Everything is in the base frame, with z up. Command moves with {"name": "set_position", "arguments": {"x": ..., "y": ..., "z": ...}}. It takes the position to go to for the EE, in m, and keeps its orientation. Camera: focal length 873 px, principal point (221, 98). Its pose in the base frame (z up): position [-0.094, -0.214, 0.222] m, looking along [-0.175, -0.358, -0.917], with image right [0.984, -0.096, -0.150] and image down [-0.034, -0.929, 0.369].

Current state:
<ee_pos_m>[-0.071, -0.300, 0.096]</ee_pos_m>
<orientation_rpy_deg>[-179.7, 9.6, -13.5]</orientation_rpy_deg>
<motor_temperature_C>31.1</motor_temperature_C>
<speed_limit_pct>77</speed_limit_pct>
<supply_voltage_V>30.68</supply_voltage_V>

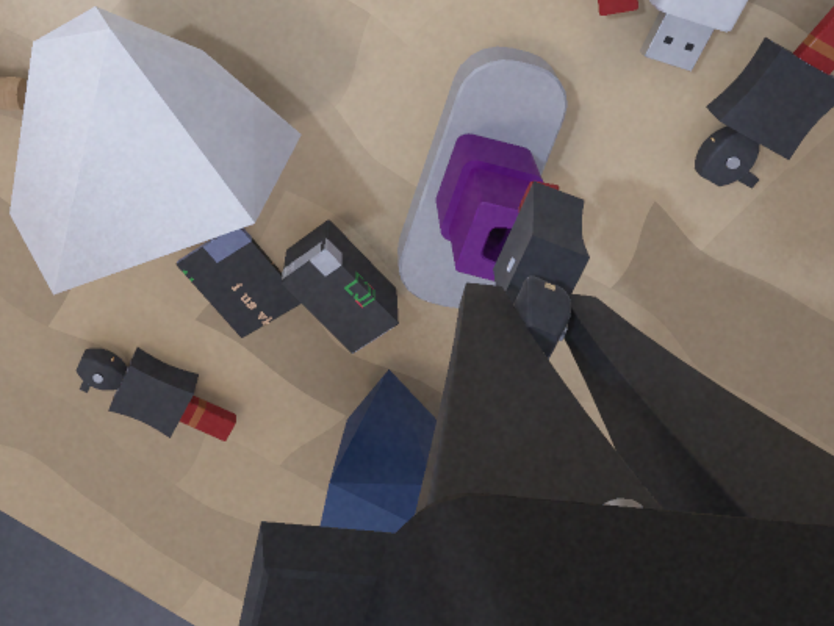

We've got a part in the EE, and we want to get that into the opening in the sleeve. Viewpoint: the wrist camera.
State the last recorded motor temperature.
31.1 C

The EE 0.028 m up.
{"name": "set_position", "arguments": {"x": -0.071, "y": -0.300, "z": 0.124}}
